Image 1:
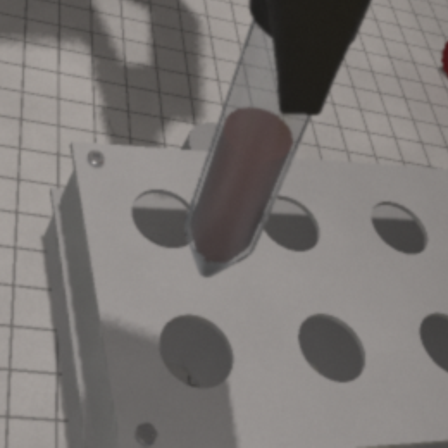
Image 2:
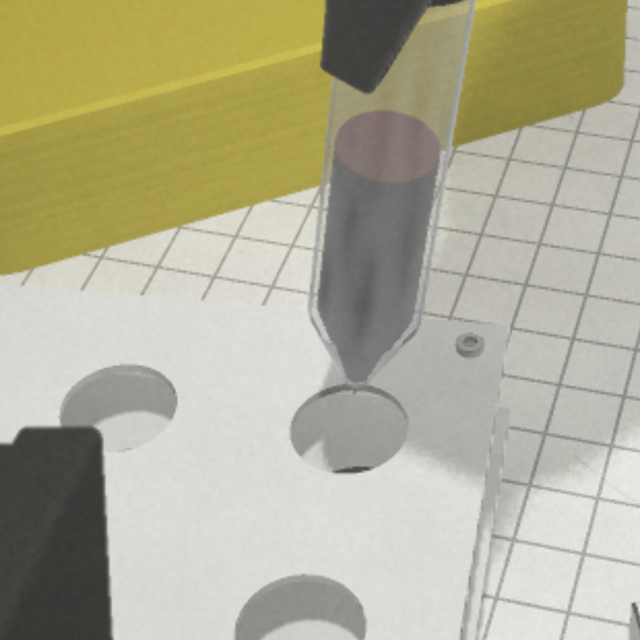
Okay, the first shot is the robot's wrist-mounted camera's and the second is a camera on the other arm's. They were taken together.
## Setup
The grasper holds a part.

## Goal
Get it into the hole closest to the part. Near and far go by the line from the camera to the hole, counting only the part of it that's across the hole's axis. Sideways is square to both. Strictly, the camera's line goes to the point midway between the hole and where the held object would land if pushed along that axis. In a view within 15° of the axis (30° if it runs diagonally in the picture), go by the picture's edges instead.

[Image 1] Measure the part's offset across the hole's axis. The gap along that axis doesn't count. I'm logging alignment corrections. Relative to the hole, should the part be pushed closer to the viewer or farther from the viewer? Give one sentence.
It should be pushed closer to the viewer.
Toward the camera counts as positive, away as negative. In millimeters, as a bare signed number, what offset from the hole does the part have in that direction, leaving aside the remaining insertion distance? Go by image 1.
-3.3
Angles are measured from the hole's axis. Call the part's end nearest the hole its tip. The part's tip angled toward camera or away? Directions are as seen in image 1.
away
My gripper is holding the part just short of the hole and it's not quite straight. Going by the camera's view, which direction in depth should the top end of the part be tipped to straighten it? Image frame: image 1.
Away from the camera
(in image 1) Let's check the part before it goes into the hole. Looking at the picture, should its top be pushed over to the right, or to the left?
Right
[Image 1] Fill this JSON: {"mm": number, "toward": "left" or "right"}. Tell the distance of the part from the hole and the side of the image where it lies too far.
{"mm": 7.9, "toward": "left"}
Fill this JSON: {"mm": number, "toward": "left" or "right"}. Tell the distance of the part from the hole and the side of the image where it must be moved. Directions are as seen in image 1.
{"mm": 7.9, "toward": "right"}
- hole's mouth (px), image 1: (196, 350)
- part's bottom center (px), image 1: (206, 269)
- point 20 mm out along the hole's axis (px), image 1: (231, 301)
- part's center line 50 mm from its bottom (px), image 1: (267, 108)
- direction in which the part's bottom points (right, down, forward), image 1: [-0.22, 0.74, 0.64]
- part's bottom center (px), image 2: (356, 377)
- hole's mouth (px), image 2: (349, 427)
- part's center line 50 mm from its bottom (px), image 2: (393, 104)
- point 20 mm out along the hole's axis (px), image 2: (340, 332)
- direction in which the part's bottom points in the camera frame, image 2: [-0.13, 0.75, 0.65]
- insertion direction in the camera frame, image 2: [0.02, 0.78, 0.62]
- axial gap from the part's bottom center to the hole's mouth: 19.6 mm
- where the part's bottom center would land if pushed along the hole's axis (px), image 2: (364, 470)
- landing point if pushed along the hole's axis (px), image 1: (174, 318)
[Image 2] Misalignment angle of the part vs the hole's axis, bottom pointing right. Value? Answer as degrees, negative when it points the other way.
-8
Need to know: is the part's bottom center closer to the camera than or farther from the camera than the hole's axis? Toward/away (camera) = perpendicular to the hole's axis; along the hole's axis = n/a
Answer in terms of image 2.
closer
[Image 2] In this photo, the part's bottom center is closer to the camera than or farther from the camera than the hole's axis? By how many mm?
closer, 8.4 mm
